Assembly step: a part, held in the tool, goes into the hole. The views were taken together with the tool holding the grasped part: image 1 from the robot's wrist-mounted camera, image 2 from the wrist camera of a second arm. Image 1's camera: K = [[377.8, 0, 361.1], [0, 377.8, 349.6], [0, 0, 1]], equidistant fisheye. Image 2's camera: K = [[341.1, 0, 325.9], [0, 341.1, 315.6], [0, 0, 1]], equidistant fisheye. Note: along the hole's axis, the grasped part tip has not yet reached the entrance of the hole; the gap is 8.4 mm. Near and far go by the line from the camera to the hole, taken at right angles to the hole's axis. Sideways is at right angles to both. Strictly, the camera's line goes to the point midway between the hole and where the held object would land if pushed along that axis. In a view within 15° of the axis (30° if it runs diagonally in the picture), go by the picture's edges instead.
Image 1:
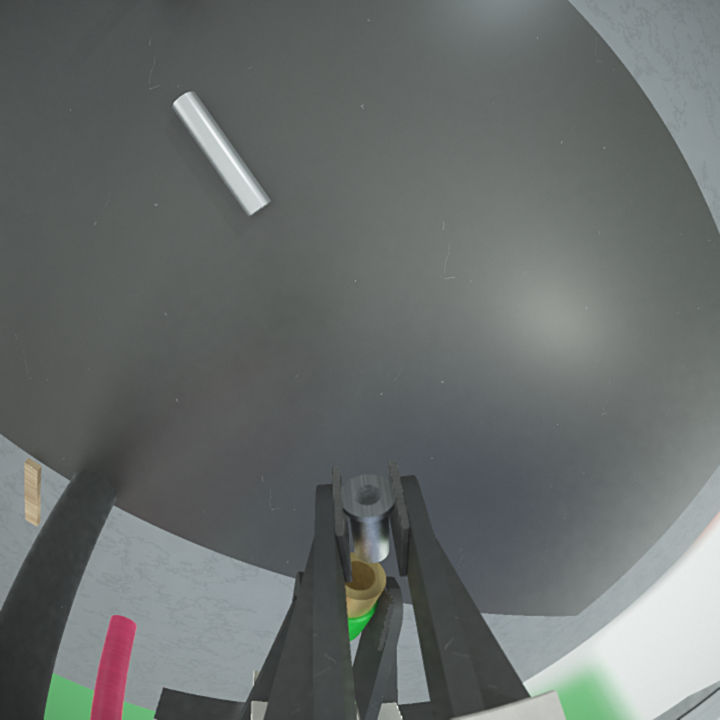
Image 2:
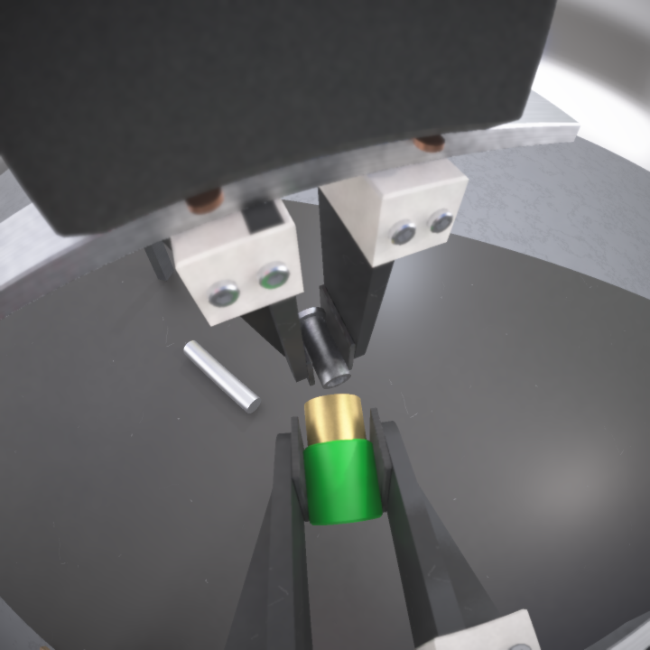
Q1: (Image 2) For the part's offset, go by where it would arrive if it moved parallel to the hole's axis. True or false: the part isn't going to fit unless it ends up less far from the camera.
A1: True

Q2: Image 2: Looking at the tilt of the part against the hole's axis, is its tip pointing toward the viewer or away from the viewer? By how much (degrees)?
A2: away, 2.9°

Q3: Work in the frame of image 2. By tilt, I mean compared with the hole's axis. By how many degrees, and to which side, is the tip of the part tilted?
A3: 17.0° to the right
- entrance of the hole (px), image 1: (358, 575)
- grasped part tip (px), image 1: (371, 548)
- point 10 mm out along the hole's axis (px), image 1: (366, 557)
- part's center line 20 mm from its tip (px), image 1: (368, 506)
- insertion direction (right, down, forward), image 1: [-0.23, 0.88, 0.41]
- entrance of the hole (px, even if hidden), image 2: (332, 403)
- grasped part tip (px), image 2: (337, 381)
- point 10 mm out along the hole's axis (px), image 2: (328, 372)
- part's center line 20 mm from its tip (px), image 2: (313, 330)
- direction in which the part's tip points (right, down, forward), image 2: [0.39, 0.79, -0.46]
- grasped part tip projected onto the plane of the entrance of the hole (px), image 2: (340, 406)
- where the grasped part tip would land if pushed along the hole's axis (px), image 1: (364, 563)

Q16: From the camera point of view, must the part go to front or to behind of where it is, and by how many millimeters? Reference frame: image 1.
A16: To front, 5.0 mm

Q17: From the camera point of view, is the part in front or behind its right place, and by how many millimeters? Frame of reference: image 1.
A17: Behind, 5.0 mm
